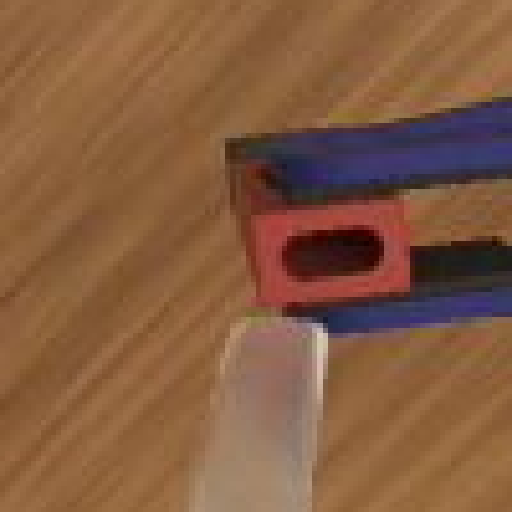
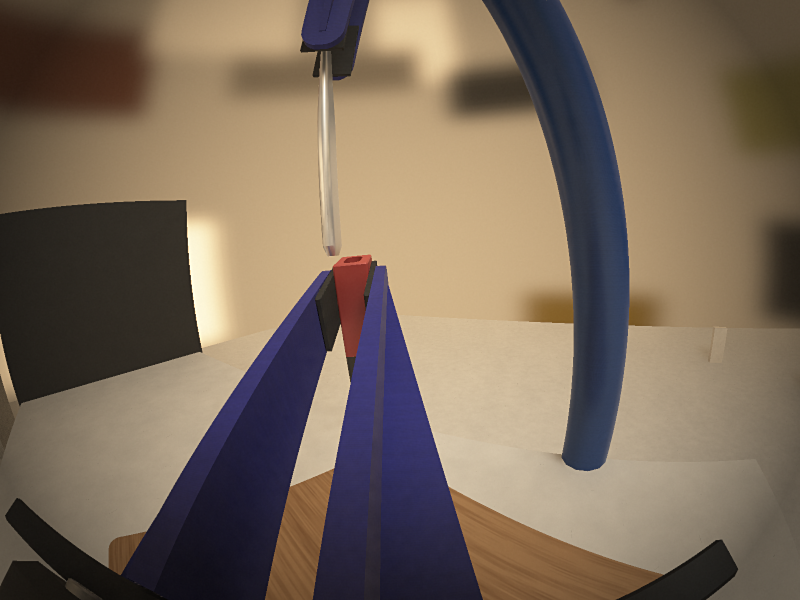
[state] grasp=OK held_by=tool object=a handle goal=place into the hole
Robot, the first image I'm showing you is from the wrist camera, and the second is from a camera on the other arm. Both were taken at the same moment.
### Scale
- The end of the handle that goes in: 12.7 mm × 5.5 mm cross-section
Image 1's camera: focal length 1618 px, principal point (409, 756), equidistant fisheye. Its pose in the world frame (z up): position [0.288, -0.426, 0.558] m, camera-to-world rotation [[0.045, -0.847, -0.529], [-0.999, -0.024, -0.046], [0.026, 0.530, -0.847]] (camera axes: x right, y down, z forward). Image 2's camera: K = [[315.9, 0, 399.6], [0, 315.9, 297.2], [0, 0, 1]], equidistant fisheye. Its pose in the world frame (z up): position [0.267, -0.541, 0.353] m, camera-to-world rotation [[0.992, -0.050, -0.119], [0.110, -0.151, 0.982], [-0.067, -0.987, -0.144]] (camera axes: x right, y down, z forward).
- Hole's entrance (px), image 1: (332, 253)
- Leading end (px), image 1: (280, 329)
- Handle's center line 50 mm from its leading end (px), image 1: (251, 474)
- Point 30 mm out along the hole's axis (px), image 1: (364, 318)
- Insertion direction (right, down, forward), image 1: [-0.17, -0.53, 0.83]
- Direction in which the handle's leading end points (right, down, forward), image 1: [-0.01, -0.54, 0.84]
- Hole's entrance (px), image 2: (353, 259)
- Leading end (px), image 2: (333, 255)
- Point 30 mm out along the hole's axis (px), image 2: (345, 181)
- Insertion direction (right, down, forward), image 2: [0.08, 0.96, 0.28]
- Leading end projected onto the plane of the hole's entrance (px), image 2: (333, 258)
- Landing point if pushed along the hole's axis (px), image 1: (279, 327)

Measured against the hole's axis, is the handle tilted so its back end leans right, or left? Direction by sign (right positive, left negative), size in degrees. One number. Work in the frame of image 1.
-8

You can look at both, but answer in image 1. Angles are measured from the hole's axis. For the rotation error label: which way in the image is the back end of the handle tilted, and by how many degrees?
Left, 8°

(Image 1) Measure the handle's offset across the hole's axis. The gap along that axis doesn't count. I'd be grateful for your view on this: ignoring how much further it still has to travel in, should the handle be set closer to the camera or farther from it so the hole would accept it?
closer

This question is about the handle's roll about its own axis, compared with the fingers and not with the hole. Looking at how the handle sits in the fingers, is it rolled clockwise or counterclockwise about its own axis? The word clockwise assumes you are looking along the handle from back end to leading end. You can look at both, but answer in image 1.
Clockwise

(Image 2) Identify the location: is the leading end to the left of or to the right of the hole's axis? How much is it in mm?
Left, 8 mm

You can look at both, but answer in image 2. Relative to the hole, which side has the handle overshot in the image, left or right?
Left
